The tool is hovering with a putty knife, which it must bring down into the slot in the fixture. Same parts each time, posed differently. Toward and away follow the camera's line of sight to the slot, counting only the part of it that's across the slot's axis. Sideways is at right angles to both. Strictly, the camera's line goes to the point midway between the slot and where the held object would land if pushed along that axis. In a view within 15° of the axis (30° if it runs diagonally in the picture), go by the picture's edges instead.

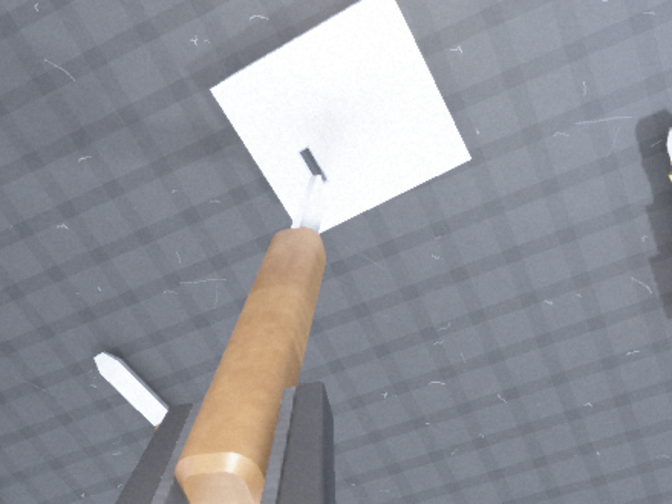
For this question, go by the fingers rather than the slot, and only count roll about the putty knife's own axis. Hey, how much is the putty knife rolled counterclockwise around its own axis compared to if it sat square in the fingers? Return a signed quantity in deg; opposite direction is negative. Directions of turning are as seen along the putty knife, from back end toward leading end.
0
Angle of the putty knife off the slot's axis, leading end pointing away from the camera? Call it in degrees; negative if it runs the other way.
-4
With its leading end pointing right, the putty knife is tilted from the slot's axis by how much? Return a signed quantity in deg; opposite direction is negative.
1
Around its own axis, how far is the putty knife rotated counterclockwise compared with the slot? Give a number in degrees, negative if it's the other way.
-17
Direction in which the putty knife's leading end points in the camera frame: [0.07, -0.46, 0.89]

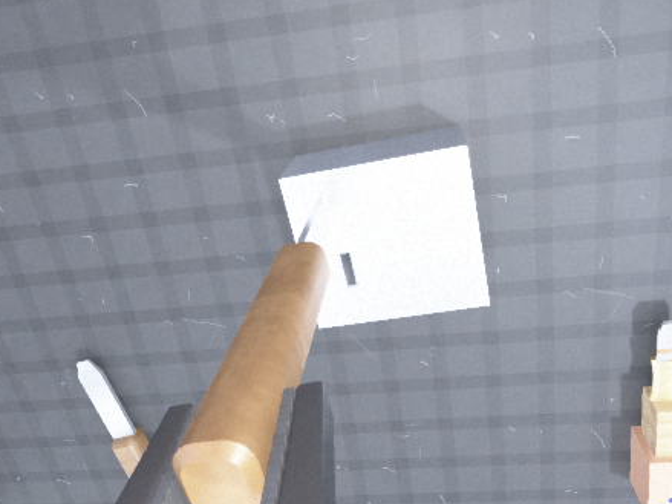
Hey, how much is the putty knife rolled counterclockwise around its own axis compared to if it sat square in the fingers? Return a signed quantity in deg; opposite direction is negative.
0
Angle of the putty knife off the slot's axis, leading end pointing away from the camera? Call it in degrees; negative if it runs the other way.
0
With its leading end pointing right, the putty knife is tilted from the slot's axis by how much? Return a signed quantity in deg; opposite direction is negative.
0
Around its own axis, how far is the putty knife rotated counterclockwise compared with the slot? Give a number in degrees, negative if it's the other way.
0
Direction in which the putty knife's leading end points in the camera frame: [0.09, -0.38, 0.92]

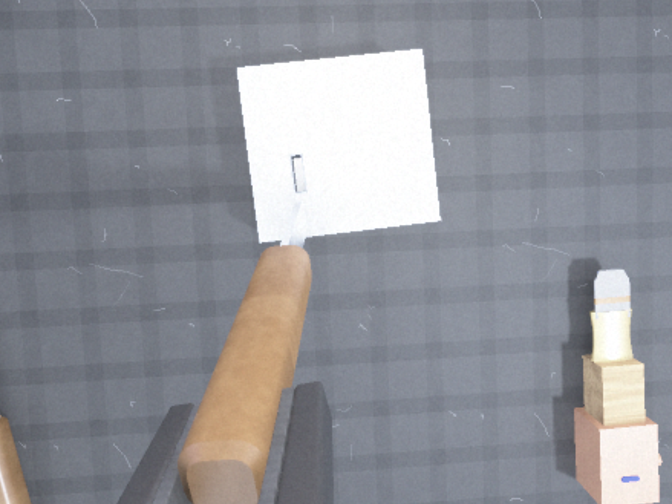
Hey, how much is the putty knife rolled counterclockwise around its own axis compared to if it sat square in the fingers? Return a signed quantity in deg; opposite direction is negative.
-7
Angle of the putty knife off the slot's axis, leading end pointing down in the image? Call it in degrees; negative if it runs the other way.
-17
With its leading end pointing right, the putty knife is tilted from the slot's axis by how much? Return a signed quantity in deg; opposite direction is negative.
5
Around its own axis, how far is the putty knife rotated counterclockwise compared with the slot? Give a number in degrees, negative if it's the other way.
-1
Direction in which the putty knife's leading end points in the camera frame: [0.01, -0.37, 0.93]

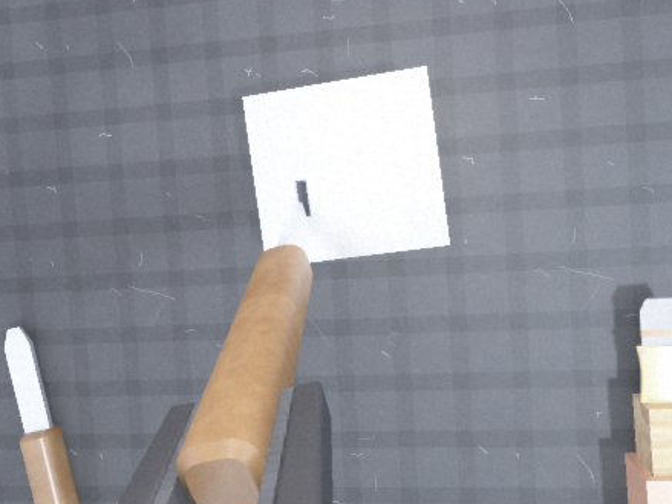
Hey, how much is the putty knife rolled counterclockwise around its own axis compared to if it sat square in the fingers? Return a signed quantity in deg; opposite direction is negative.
2
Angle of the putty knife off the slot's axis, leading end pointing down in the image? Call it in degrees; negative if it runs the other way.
-19
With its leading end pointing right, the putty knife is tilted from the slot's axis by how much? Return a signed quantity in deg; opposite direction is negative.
-6
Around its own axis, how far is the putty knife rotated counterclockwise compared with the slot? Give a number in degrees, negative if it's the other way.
5
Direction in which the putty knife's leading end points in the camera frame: [0.01, -0.37, 0.93]

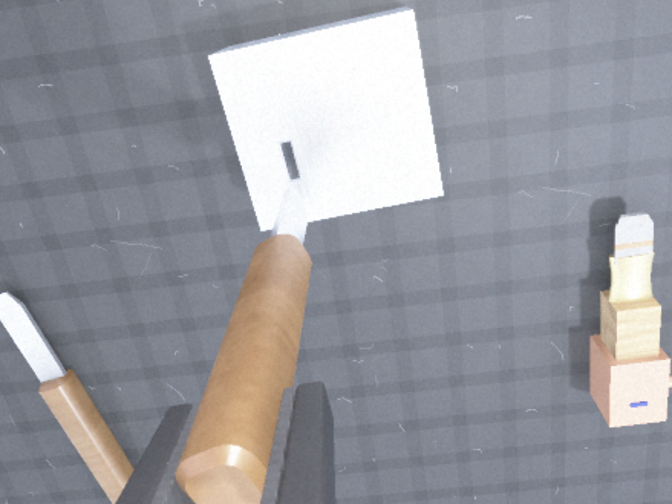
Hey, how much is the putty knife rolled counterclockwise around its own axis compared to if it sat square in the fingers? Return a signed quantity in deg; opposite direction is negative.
16
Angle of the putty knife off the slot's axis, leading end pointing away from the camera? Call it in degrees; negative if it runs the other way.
-1
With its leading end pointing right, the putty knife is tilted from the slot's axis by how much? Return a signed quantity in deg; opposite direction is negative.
-1
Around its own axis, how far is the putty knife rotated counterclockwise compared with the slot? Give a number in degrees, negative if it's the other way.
16
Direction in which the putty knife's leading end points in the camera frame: [0.00, -0.42, 0.91]

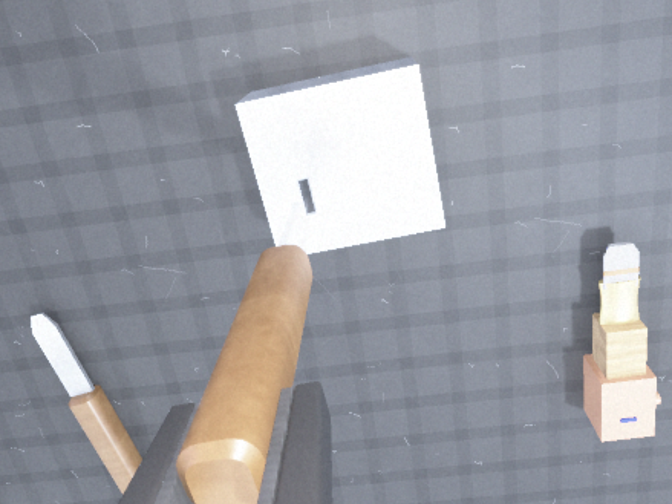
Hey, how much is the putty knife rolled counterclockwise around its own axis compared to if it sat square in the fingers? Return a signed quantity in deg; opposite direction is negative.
0
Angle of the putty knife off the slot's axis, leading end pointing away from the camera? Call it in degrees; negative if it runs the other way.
0
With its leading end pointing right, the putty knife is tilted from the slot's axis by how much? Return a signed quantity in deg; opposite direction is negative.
0
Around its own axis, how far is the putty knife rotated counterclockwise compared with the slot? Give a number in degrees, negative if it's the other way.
0
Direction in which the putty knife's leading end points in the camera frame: [0.01, -0.37, 0.93]

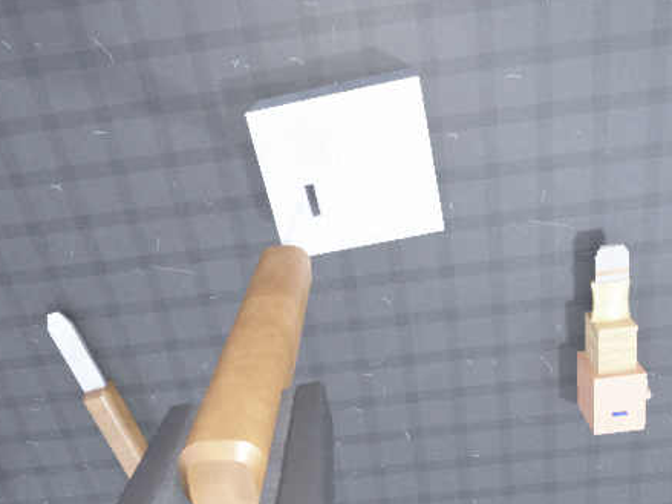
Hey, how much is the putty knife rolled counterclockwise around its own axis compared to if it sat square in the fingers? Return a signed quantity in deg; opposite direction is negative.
-10
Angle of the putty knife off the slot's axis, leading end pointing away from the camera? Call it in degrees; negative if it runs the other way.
0
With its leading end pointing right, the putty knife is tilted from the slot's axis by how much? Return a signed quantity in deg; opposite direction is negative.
0
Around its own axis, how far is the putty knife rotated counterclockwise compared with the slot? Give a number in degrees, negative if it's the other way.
-10
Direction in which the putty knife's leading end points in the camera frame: [0.01, -0.37, 0.93]

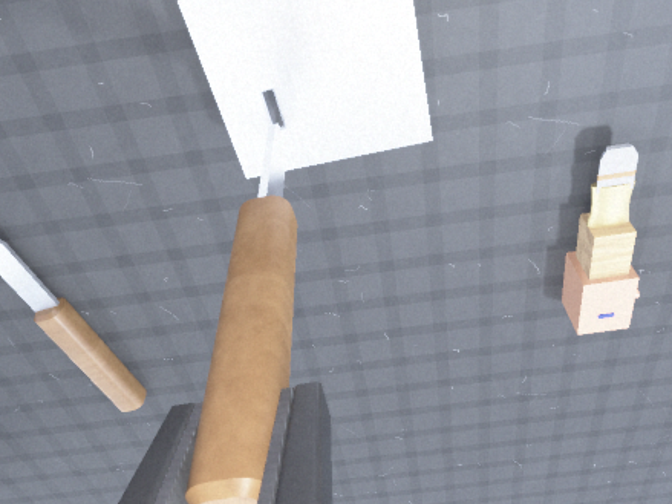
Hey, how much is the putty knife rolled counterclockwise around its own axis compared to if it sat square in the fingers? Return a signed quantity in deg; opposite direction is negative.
0
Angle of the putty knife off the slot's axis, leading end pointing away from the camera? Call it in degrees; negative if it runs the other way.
-1
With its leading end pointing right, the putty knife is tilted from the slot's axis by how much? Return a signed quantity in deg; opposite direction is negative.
0
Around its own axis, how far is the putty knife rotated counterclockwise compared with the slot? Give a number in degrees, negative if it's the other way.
0
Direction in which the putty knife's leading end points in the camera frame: [-0.05, -0.62, 0.79]
